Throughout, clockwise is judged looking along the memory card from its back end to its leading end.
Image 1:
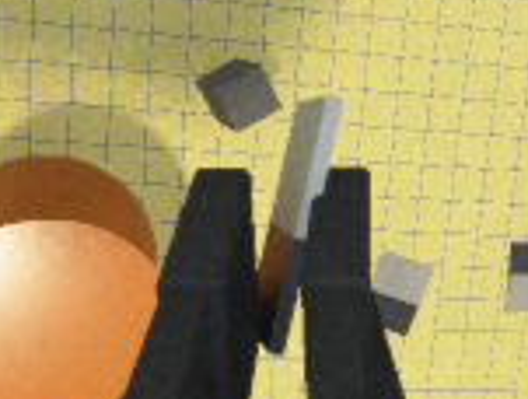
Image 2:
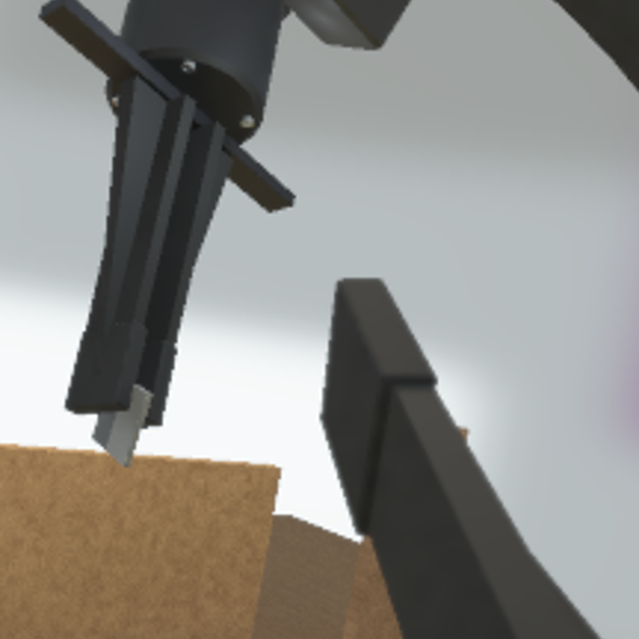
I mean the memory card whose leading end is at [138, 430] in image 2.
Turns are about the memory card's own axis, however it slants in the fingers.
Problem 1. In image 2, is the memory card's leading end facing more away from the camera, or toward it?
toward
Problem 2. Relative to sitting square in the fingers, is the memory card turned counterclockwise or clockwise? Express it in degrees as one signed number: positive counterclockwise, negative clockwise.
-13
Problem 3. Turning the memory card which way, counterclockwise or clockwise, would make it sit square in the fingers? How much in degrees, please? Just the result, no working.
13° counterclockwise
